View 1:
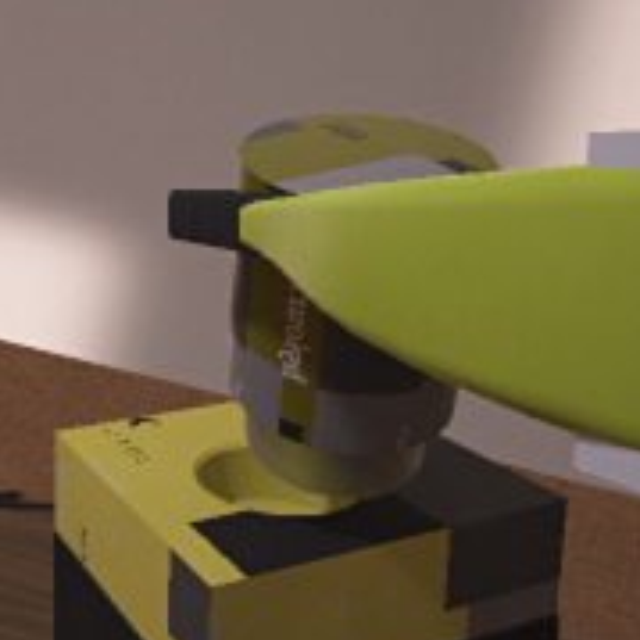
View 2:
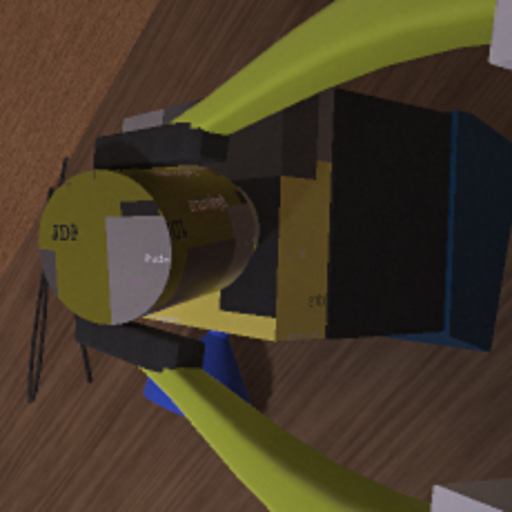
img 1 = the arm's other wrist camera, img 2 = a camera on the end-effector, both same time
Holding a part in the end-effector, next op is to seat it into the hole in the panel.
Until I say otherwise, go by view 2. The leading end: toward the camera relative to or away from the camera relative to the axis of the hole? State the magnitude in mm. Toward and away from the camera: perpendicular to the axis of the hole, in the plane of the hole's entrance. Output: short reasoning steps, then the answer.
View 2: leading end at (207, 227), hole at (196, 230)
View 1: leading end at (331, 442), hole at (276, 474)
Let g be the gap along the axis, d the offset away from view 2's camera, and s the offset downward in view 2
s ≈ -1.1 mm
In view 2 it looks -3.1 mm out along the axis: 0.65 g + 0.76 d = -3.1
In view 1 it looks 6.7 mm out along the axis: 0.91 g + 0.35 d - 0.23 s = 6.7
Solving: g = 12.9 mm, d = -15.1 mm
Answer: Toward, 15.1 mm

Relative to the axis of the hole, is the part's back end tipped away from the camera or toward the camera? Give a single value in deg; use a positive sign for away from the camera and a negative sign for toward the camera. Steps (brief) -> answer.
If it were straight, the part would be seen about 40° from end-on
It's seen about 26° from end-on
Its back end leans 40 - 26 = 14° toward the camera, so its leading end points away from the camera
Answer: -14

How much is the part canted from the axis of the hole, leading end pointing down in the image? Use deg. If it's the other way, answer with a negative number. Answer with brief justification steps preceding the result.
Leading end at (207, 227)
50 mm back along its center line: (112, 245)
If it were straight, that would be at (76, 220)
The difference has a component of 22.6 px down in the image
At about 3.83 px/mm, that's 22.6 / 3.83 = 5.9 mm
Its back end leans asin(5.9 / 50) = 7° that way, so its leading end points up in the image
Answer: -7
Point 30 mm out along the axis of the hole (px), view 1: (282, 329)
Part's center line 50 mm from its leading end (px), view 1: (360, 191)
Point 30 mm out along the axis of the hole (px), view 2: (128, 226)
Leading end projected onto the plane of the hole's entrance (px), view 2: (237, 228)
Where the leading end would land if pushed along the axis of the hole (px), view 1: (327, 509)

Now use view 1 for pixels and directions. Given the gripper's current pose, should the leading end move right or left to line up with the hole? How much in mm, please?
Left, 9.7 mm

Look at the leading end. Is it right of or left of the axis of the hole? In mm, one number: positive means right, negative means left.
9.7
